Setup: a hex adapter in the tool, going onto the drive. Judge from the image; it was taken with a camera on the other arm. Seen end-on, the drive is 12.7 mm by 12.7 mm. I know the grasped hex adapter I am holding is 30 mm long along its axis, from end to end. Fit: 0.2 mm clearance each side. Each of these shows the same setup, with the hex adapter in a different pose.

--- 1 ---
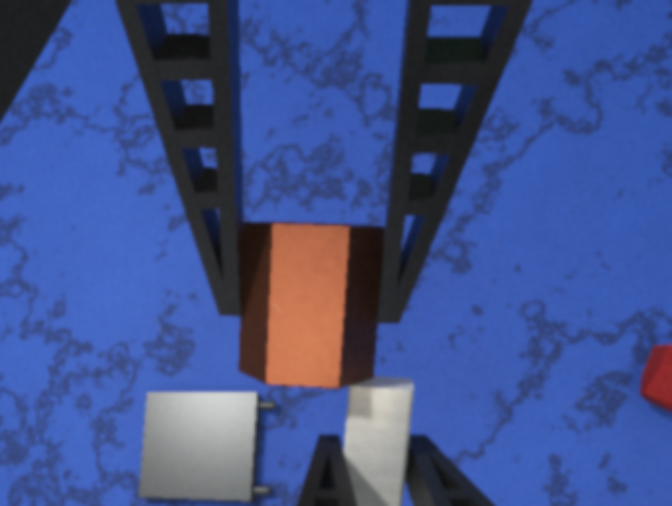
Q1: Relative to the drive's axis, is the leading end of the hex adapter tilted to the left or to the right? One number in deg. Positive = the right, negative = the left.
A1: 0
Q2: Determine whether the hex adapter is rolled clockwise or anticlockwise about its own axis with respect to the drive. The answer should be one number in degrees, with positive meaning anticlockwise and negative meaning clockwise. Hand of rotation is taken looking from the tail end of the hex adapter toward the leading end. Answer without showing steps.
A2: 2
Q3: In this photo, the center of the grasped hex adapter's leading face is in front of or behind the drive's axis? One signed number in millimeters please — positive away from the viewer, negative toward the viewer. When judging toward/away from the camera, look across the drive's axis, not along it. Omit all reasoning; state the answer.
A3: 0

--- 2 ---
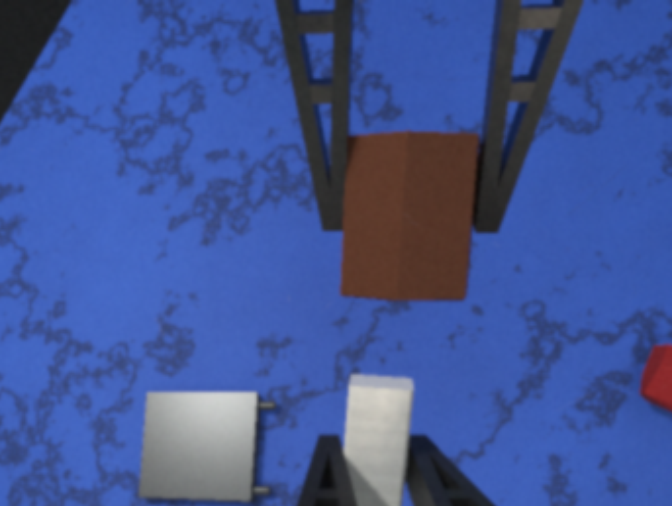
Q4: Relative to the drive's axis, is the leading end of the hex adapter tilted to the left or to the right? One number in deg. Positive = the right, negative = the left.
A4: 2
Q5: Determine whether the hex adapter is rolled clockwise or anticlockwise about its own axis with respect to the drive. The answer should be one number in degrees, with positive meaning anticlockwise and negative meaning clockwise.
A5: 23
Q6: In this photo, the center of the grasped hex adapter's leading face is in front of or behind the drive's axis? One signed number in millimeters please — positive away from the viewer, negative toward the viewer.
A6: 6

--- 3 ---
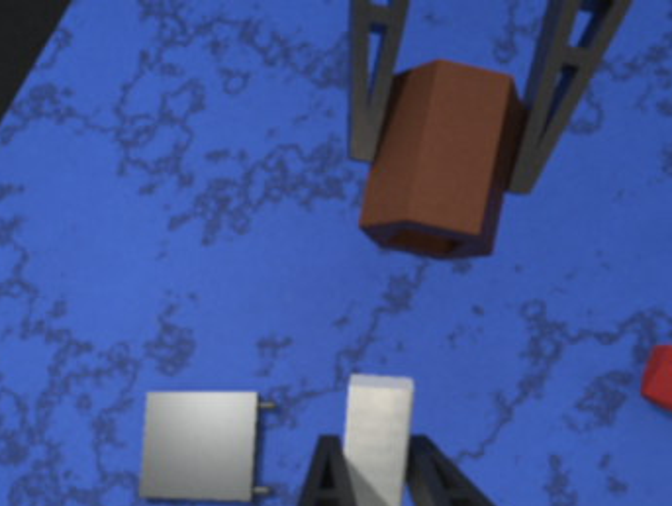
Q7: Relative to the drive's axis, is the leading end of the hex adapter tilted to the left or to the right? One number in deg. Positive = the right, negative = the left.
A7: -6
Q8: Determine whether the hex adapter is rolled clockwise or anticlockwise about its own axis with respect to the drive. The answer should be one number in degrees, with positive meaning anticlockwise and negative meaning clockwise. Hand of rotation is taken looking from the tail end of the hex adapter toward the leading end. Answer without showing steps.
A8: 11
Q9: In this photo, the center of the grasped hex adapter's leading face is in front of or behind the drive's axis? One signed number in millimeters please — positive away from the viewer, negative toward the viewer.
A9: 6

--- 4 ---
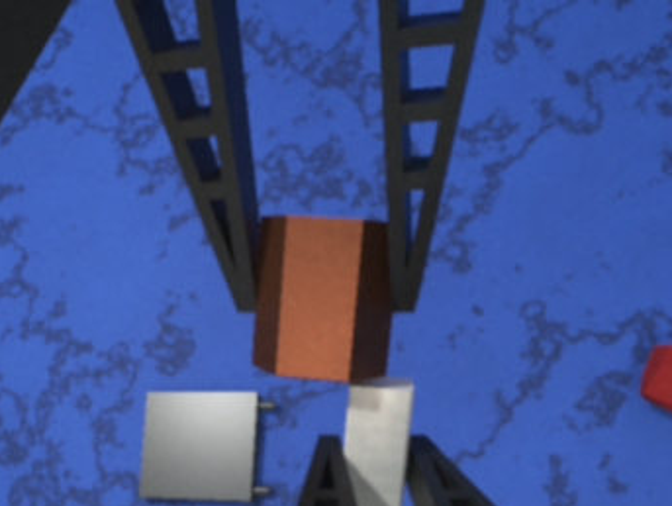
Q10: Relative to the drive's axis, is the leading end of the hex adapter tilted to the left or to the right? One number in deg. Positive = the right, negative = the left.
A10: -1
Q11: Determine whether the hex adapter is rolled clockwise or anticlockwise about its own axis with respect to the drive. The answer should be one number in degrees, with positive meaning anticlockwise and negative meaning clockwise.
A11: -2
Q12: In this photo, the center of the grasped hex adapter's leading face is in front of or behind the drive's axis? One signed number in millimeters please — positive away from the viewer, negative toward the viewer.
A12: 1

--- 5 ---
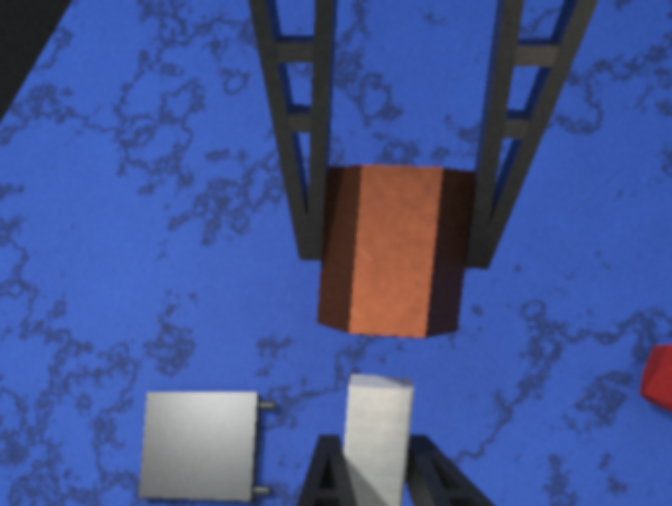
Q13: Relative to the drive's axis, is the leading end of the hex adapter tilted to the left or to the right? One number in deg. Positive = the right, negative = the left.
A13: 0
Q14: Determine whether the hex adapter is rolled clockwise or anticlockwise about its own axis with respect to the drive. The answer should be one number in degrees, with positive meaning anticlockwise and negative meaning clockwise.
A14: 0
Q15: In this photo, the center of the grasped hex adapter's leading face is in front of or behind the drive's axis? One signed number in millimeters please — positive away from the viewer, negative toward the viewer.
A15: 0

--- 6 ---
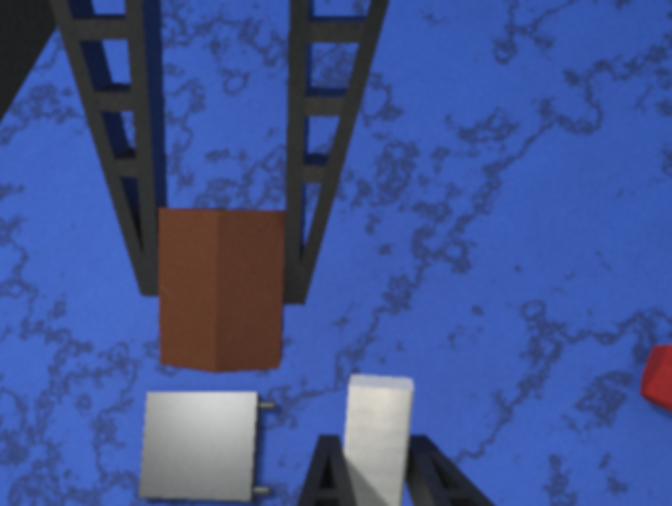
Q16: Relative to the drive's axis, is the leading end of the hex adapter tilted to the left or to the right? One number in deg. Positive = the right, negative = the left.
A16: 1
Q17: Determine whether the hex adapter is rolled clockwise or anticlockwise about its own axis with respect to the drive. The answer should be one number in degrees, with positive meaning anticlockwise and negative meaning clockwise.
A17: -26
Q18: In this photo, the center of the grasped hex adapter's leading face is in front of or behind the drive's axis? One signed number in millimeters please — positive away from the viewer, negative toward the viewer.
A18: 2

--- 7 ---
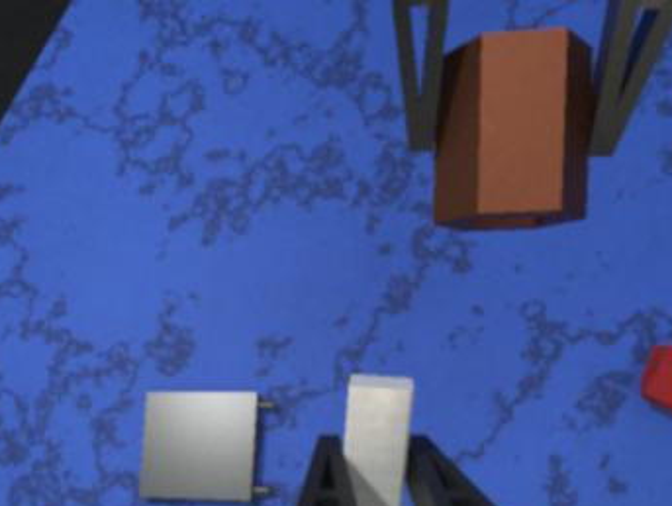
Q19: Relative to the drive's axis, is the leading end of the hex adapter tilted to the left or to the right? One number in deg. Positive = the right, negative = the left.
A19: 5
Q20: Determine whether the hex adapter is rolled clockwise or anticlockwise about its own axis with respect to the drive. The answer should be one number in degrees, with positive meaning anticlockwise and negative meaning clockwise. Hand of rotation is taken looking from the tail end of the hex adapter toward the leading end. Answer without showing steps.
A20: 0
